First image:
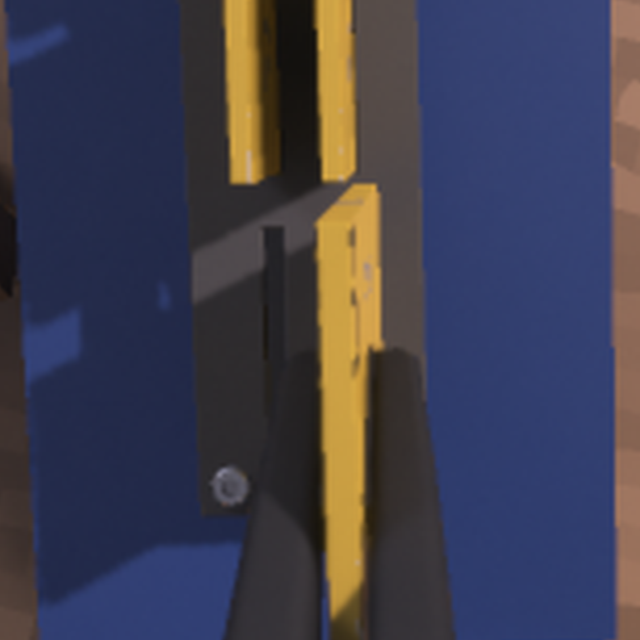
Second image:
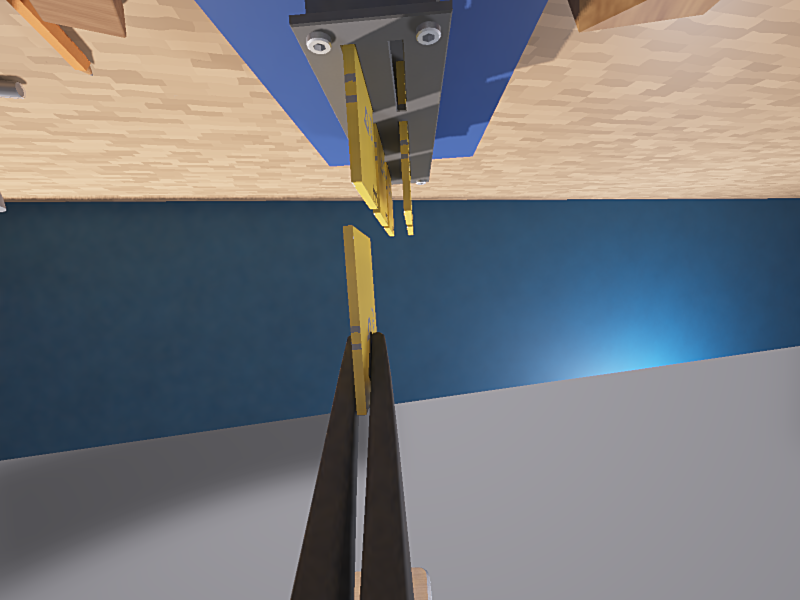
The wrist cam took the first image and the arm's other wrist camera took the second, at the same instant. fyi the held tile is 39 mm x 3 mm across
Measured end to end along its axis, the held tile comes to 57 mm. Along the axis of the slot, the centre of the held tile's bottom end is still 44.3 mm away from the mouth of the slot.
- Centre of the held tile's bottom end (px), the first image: (370, 333)
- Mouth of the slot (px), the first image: (276, 347)
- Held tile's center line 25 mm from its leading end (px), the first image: (360, 372)
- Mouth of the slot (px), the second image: (399, 82)
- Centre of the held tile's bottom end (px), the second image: (358, 233)
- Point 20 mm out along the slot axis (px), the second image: (402, 148)
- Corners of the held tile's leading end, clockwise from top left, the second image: (342, 226), (352, 225), (370, 238), (362, 238)
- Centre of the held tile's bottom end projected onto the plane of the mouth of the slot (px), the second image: (350, 101)
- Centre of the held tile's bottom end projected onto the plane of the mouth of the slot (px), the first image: (379, 287)

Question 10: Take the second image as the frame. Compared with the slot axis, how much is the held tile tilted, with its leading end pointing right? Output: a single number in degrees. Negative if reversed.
-1

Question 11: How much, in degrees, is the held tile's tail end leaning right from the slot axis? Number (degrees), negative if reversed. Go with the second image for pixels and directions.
+1

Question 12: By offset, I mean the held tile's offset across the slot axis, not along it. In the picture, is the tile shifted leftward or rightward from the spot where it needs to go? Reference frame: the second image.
It's shifted leftward.

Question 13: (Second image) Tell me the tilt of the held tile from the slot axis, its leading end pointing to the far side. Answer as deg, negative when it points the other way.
0

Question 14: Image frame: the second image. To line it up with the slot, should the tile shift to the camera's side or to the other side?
the camera's side

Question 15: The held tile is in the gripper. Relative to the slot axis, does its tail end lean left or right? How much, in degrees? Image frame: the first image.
1° left

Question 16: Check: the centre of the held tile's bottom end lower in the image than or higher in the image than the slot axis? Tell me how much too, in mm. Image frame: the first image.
10 mm higher

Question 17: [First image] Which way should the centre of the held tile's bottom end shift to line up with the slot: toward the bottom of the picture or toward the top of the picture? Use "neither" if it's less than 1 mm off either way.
Down
